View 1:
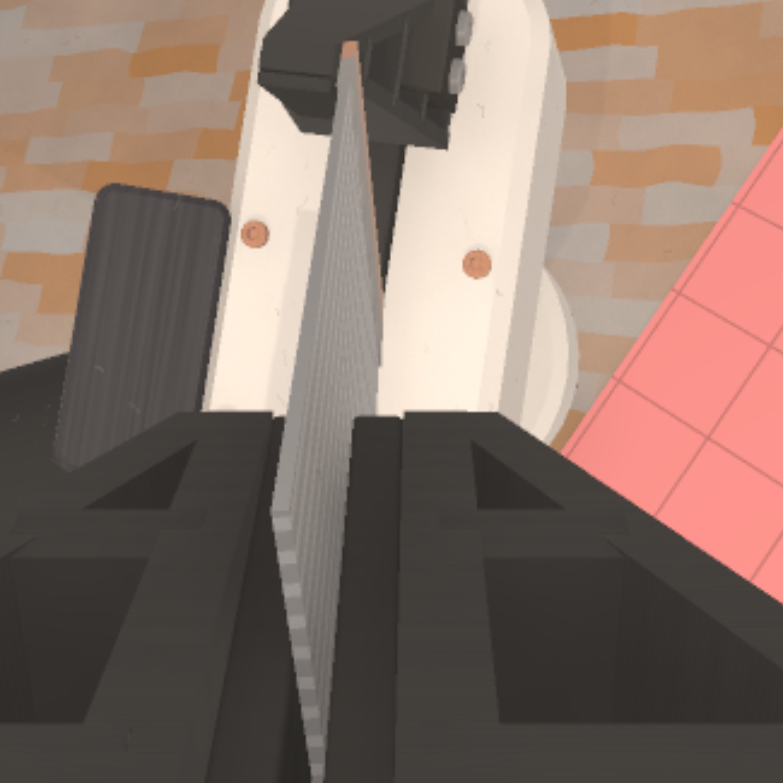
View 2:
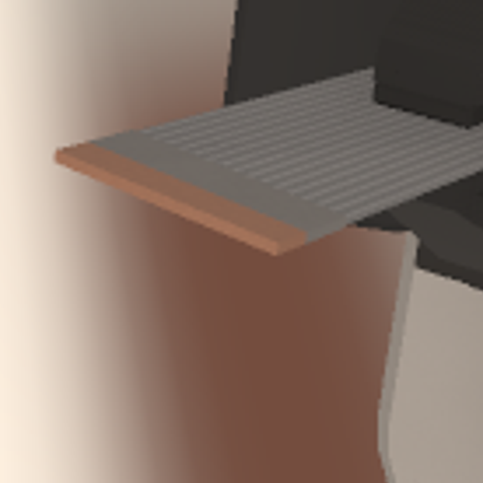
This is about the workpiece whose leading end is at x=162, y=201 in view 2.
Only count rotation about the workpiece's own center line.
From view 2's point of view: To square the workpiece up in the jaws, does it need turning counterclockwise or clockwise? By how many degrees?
5° counterclockwise
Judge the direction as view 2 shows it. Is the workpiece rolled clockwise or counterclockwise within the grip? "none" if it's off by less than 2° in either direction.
clockwise
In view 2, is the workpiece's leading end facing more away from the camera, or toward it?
toward
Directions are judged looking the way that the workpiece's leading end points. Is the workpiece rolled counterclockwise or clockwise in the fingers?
counterclockwise
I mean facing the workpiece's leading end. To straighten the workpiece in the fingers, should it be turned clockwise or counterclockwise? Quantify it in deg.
5° counterclockwise
